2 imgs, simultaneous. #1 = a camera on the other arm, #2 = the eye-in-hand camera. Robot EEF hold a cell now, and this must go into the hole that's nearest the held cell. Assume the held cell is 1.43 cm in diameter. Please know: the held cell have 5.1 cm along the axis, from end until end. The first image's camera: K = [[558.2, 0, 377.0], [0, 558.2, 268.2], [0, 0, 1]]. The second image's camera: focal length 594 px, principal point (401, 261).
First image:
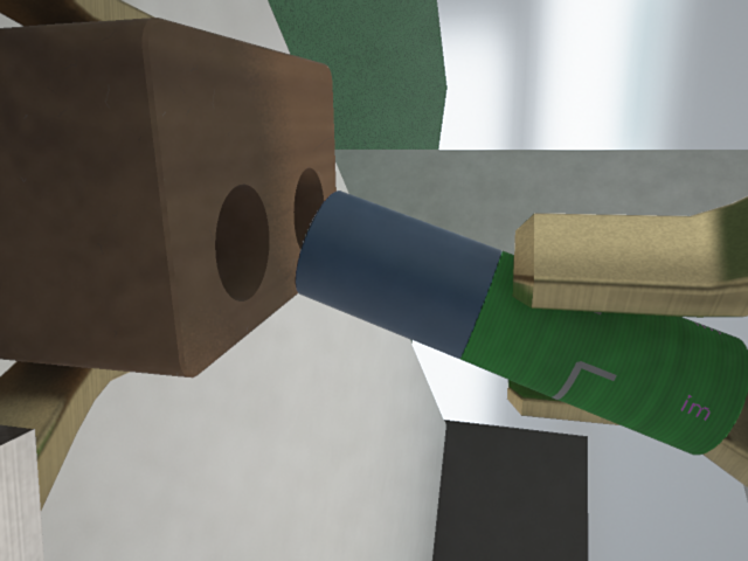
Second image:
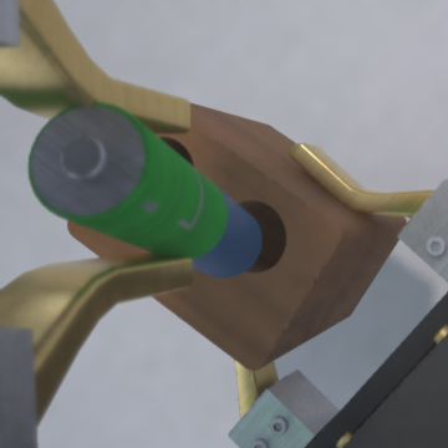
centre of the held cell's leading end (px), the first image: (319, 242)
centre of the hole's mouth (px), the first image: (245, 243)
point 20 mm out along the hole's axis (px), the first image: (392, 248)
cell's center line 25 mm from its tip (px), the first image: (505, 314)
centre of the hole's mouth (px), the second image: (252, 236)
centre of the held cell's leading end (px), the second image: (226, 242)
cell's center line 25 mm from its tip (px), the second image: (175, 212)
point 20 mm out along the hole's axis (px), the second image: (200, 243)
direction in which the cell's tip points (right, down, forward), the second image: [0.02, 0.15, 0.99]
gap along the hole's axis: 10 mm
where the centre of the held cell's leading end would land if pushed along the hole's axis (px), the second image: (251, 238)
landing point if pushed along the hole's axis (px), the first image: (244, 239)

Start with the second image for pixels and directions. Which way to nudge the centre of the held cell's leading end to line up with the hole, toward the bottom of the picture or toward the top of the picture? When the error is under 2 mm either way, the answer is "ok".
ok

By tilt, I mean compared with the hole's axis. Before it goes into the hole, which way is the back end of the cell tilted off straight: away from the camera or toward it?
The back end is tilted 14° toward the camera.

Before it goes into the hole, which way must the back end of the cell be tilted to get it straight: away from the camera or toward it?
The back end must be tilted 14° away from the camera.

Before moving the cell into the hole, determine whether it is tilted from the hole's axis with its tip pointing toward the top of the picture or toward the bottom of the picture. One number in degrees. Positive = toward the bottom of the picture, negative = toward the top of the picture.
13

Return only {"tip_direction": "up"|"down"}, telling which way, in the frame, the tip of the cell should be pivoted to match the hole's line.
{"tip_direction": "up"}

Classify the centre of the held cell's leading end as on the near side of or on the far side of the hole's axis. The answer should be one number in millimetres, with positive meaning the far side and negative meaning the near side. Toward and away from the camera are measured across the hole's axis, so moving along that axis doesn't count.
0

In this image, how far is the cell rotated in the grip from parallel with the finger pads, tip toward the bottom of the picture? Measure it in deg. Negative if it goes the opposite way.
15
